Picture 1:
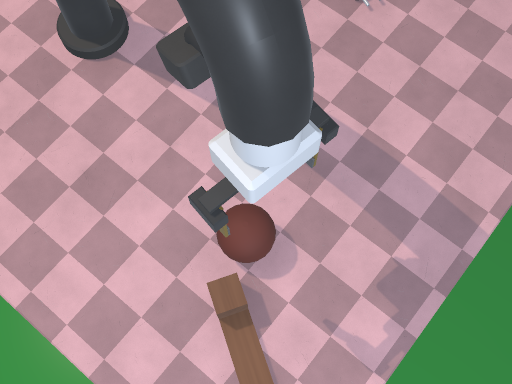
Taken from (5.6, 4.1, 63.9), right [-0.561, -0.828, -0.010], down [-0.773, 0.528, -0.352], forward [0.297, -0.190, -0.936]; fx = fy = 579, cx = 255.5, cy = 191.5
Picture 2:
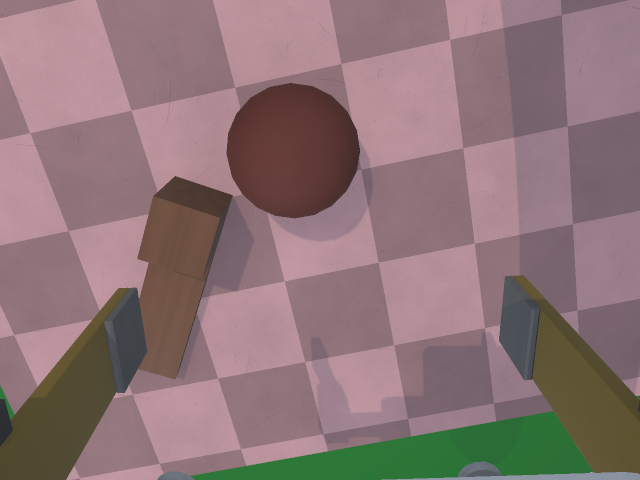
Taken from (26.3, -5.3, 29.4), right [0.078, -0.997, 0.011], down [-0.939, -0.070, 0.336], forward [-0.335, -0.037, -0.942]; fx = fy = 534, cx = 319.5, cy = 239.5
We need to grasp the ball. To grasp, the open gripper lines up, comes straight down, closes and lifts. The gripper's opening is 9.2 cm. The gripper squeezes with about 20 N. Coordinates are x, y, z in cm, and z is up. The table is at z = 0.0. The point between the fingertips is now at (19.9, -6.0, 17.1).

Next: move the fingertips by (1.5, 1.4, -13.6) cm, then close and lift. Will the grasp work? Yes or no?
Yes

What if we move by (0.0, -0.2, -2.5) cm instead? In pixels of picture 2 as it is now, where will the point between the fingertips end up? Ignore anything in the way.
(326, 276)

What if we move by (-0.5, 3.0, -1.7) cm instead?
(216, 294)

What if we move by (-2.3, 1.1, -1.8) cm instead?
(278, 351)

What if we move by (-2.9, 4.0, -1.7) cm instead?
(179, 367)
